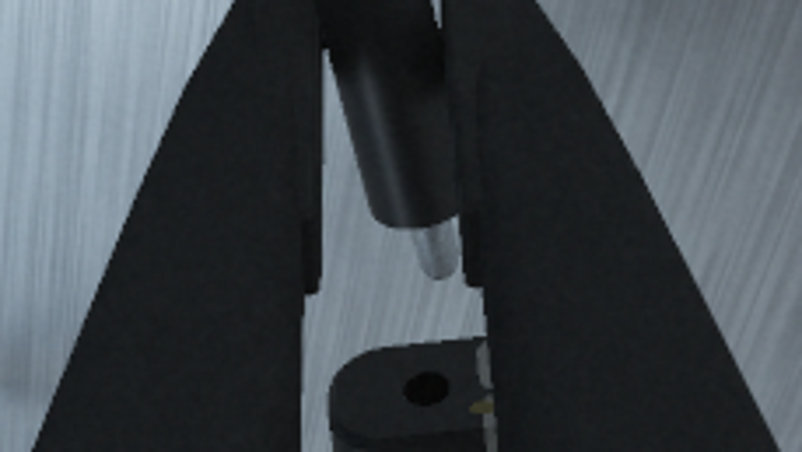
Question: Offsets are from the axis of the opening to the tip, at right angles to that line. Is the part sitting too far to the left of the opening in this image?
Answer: No

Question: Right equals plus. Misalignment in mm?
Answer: 2.8 mm

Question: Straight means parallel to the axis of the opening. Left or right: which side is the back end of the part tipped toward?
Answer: Left

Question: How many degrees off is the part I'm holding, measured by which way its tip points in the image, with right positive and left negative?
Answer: 6.1°
